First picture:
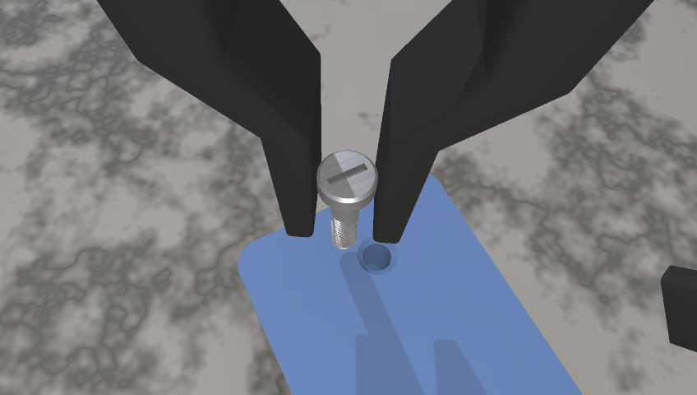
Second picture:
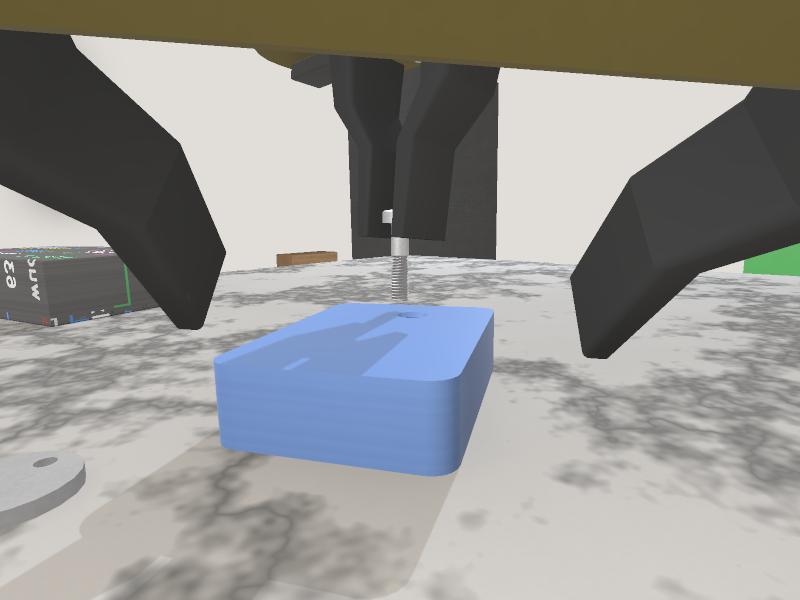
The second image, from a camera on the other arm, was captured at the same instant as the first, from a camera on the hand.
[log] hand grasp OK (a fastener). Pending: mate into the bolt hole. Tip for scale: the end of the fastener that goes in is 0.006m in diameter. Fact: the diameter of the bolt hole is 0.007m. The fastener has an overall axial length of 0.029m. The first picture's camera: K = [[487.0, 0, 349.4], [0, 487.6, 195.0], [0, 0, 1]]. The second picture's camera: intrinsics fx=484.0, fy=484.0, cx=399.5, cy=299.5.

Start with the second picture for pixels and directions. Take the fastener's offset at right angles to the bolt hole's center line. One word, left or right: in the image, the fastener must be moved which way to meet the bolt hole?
right
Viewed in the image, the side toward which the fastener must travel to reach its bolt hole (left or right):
Right
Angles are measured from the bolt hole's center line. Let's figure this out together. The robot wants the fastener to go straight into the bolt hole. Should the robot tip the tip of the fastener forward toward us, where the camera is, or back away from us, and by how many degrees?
Back away from us, 2 degrees.
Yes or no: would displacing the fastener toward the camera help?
Yes
